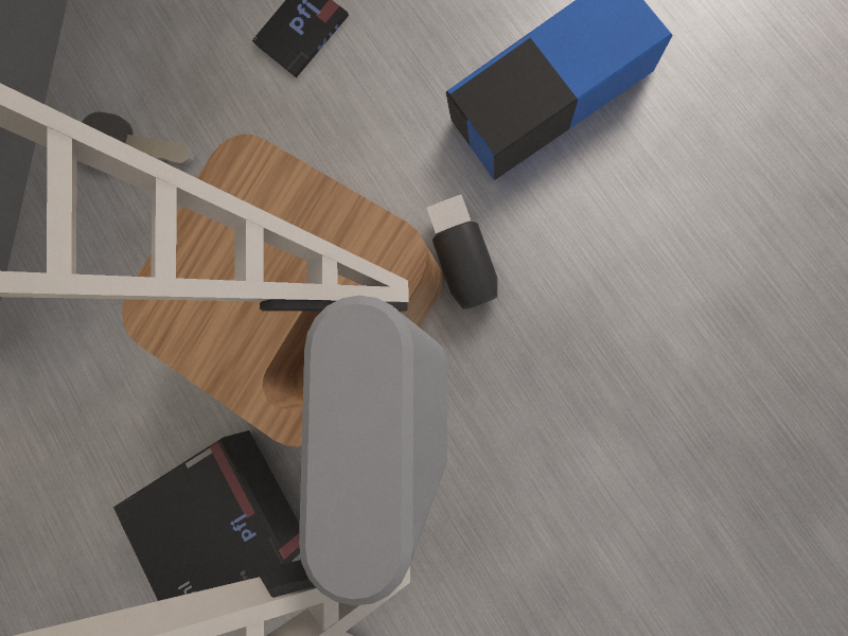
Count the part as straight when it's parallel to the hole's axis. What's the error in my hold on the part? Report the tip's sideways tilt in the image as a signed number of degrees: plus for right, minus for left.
-2.2°
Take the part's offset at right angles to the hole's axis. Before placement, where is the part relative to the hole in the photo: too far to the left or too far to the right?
It's too far to the right.
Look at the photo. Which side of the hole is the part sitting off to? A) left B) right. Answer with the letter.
B
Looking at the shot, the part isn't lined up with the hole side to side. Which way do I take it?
Left
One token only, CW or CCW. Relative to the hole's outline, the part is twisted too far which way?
CCW
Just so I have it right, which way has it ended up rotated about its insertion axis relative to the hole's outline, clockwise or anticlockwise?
Anticlockwise
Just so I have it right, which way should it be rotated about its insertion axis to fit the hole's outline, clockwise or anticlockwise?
Clockwise
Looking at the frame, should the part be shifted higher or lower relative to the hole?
Higher
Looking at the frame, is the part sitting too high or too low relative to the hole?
Too low
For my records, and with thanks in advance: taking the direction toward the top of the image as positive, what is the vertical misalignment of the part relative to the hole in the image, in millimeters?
-16 mm
